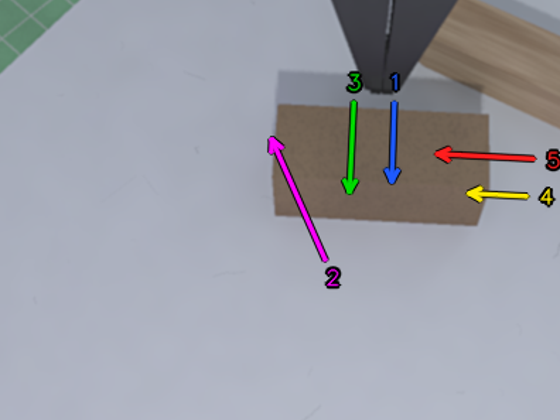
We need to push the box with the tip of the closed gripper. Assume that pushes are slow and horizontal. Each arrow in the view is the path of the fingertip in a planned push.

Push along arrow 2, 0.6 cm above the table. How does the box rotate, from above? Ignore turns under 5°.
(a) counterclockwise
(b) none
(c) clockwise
c
